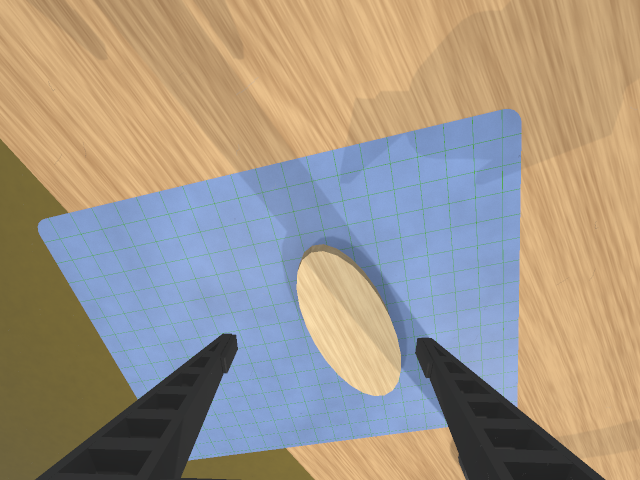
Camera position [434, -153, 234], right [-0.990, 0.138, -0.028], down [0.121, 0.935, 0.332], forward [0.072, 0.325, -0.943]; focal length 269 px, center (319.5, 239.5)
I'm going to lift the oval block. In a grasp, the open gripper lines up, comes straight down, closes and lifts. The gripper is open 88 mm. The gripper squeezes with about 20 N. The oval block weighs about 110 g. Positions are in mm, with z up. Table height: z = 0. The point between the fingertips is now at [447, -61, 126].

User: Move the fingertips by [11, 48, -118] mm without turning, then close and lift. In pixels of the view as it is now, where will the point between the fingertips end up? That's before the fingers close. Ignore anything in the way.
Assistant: [322, 299]

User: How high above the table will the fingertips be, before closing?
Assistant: 8 mm

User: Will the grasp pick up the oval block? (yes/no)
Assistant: no
